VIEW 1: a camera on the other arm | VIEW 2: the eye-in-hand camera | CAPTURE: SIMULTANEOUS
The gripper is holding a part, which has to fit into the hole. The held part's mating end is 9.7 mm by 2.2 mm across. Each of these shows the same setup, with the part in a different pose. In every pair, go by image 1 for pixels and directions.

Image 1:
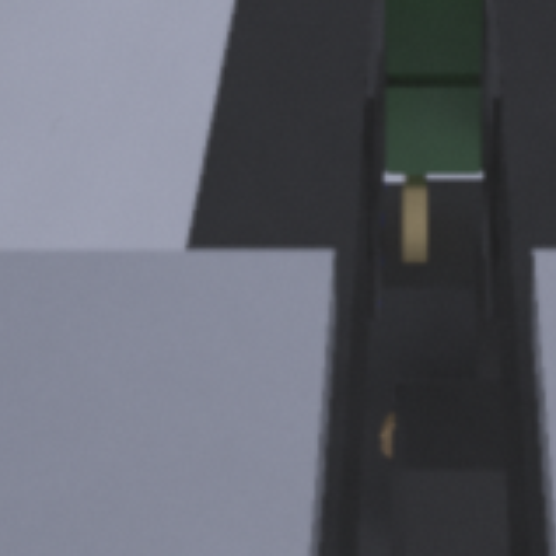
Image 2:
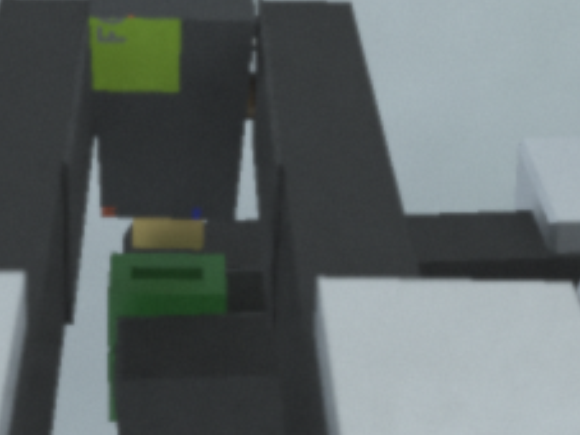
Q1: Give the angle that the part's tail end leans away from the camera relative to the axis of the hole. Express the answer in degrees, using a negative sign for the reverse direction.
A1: 0
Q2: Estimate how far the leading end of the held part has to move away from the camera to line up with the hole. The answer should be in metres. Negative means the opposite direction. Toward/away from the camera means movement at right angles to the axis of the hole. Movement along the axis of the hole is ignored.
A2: 0.0000
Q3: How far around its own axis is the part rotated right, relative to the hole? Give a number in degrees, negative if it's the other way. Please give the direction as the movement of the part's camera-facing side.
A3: 0
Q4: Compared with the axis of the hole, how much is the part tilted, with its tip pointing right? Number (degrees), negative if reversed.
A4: 0

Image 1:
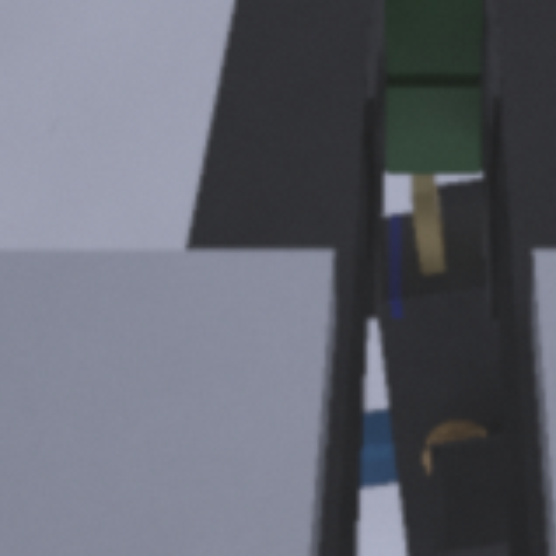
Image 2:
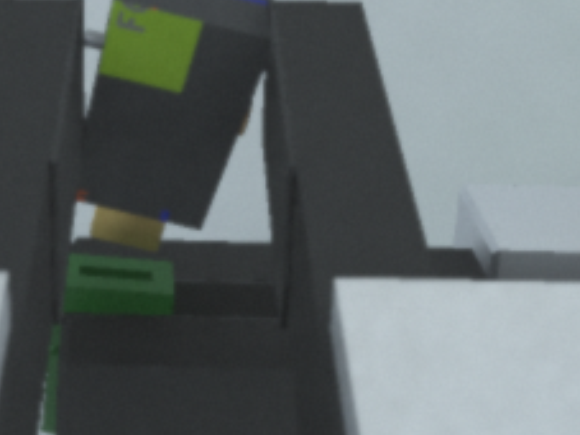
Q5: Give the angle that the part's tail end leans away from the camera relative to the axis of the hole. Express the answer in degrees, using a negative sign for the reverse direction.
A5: -9
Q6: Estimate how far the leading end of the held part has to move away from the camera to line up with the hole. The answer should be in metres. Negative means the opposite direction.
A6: 0.0007
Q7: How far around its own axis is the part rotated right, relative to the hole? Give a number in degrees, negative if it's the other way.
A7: 2
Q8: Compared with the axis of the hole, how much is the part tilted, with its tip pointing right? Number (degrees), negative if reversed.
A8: -8

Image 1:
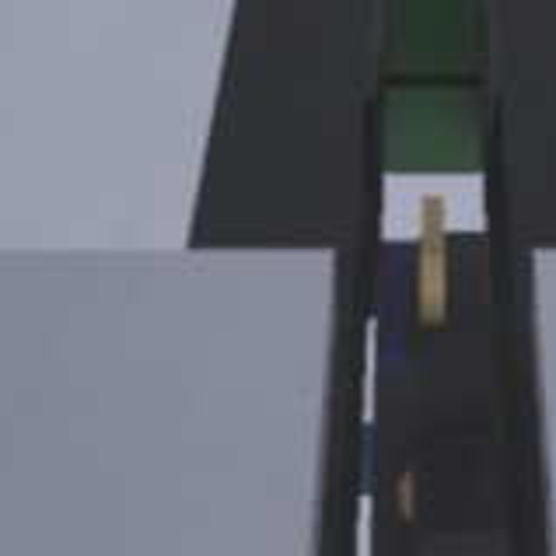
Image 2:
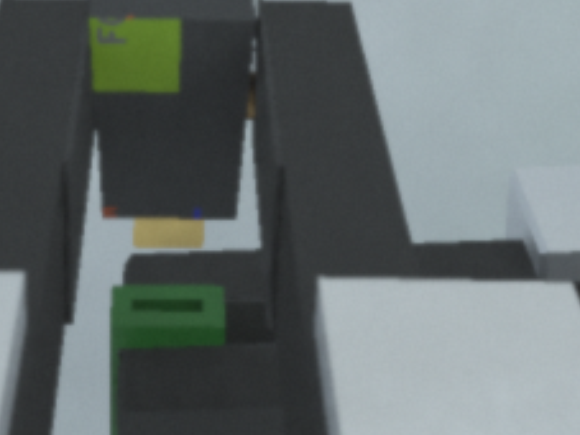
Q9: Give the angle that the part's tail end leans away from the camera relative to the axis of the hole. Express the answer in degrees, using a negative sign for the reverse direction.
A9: 0
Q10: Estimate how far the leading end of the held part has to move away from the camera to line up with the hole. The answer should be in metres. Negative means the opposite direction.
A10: 0.0000
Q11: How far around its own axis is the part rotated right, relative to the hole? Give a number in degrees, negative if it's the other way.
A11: 0
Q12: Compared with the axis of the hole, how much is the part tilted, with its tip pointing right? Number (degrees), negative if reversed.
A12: 0

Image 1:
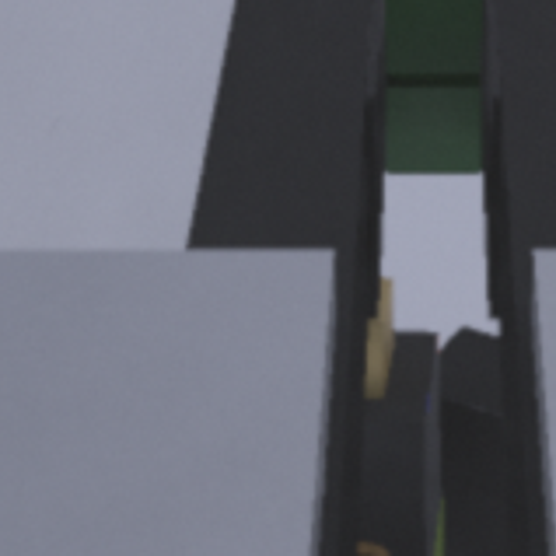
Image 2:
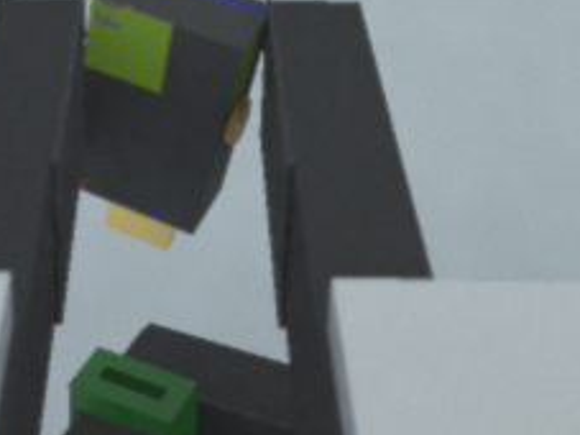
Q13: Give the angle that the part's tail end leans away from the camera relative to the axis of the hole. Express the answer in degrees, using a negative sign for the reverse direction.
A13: -9
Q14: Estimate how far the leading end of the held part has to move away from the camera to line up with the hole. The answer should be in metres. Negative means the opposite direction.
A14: -0.0022
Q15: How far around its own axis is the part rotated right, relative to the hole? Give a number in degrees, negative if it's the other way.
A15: -5
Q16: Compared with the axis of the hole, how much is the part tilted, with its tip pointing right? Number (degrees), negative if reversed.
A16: 1

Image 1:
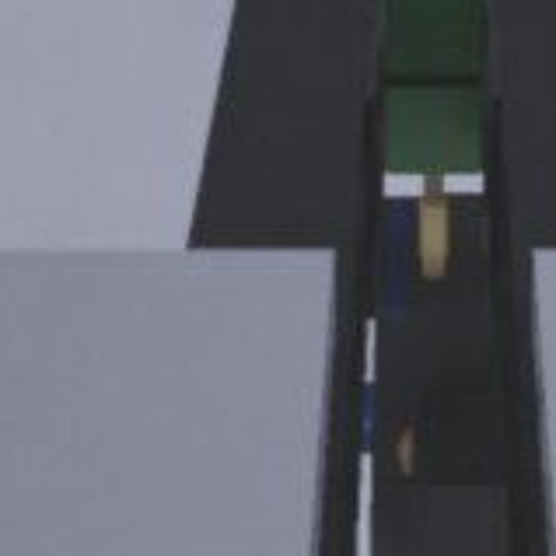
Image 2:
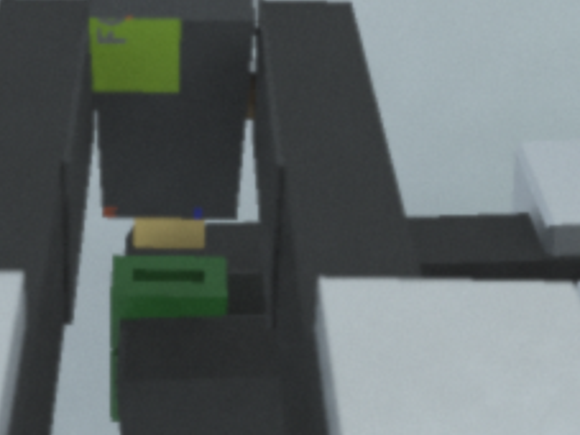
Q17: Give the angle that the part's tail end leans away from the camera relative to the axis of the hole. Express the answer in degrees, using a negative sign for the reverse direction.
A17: 0
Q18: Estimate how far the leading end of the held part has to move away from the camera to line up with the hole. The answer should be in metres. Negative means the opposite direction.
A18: 0.0000
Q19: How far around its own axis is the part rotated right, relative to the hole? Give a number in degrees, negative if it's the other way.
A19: 0
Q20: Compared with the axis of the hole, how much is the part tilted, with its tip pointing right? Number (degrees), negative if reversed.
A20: 0

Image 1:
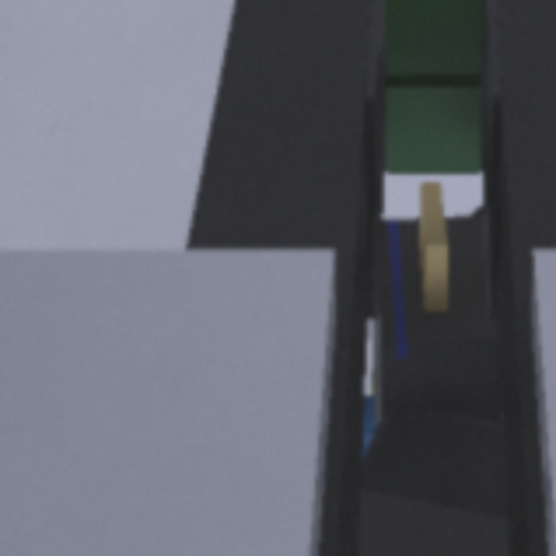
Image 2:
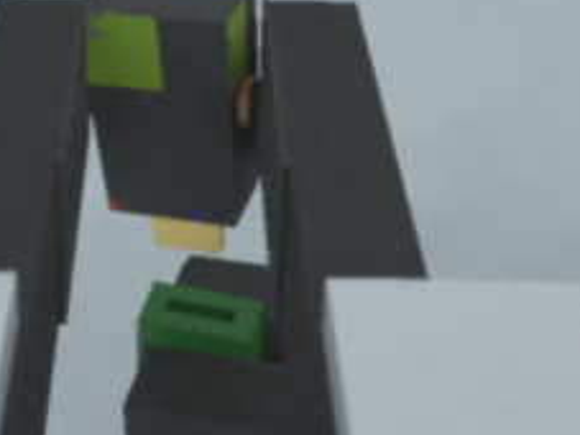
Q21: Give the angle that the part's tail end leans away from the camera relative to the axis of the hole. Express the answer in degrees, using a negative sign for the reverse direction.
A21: 6
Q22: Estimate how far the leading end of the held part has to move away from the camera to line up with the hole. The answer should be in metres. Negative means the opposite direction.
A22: -0.0017
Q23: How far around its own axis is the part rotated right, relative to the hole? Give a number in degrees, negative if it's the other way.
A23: 4
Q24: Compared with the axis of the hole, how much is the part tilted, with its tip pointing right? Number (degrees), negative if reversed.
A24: 0
